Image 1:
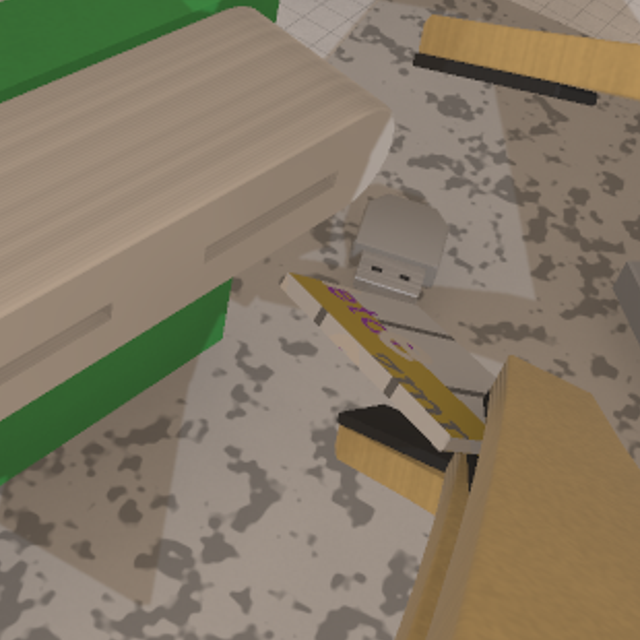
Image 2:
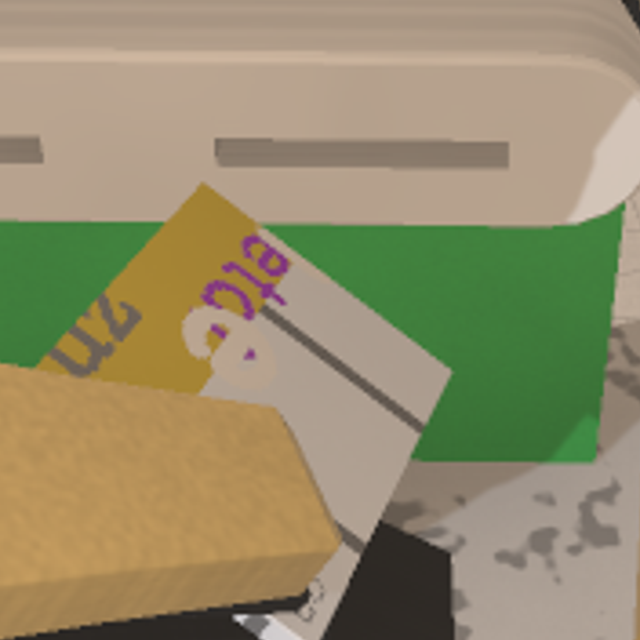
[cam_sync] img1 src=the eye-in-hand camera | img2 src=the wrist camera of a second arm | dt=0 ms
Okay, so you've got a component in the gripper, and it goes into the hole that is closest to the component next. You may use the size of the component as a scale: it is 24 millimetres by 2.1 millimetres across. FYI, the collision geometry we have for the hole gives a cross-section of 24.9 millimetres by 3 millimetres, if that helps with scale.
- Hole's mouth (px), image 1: (273, 215)
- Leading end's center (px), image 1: (351, 295)
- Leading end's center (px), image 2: (322, 284)
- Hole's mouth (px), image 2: (361, 154)
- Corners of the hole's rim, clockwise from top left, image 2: (213, 138), (509, 141), (508, 169), (216, 166)
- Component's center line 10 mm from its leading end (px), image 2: (276, 351)
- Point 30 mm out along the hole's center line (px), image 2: (346, 418)
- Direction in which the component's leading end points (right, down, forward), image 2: [0.30, -0.44, 0.84]
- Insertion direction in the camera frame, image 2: [0.03, -0.64, 0.76]
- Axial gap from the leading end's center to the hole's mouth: 16 mm
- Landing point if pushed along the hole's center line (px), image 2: (332, 153)
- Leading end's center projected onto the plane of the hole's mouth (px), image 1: (260, 222)
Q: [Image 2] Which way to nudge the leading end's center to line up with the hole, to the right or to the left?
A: Right
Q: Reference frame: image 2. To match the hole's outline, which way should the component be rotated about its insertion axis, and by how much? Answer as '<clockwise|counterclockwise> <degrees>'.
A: counterclockwise 32
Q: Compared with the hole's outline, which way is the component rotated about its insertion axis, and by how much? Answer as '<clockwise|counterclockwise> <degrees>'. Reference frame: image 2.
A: clockwise 32
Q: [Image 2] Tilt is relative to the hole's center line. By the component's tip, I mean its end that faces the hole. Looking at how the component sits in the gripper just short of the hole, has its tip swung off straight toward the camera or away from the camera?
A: Its tip has swung 11° away from the camera.
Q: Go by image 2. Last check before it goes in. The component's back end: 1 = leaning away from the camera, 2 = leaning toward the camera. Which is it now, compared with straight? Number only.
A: 2
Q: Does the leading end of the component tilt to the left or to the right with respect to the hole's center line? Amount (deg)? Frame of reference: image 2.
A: 17° right
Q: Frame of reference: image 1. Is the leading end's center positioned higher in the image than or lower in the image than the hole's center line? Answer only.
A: Lower
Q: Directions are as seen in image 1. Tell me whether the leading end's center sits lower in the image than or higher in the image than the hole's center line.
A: Lower
